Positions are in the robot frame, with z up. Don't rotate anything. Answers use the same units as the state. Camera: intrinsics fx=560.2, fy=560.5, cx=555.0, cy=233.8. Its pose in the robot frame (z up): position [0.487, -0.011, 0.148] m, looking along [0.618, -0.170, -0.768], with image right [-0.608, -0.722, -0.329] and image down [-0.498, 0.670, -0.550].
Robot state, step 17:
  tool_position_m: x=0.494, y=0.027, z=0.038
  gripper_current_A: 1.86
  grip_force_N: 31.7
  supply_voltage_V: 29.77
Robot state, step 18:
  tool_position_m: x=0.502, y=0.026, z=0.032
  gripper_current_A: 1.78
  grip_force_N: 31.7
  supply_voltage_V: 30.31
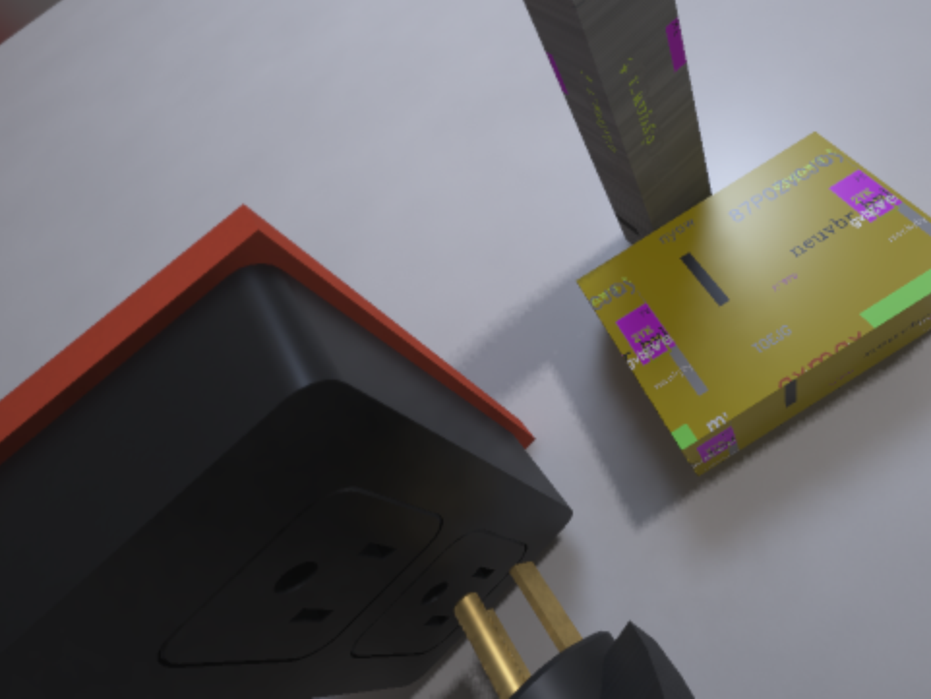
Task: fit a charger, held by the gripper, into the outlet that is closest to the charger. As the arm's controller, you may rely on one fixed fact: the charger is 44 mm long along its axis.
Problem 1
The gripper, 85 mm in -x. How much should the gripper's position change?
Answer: x=-0.085, y=0.000, z=0.000
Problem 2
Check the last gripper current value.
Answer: 1.78 A
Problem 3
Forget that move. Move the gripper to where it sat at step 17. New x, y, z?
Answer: x=0.494, y=0.027, z=0.038
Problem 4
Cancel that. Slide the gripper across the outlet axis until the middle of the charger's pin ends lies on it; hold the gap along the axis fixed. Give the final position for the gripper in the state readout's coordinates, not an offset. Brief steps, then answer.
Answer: Now at x=0.502, y=0.026, z=0.032
Move by x=0.000, y=0.008, z=-0.006
x: 0.502 + 0.000 = 0.502
y: 0.026 + 0.008 = 0.034
z: 0.032 - 0.006 = 0.026
Answer: x=0.502, y=0.034, z=0.026
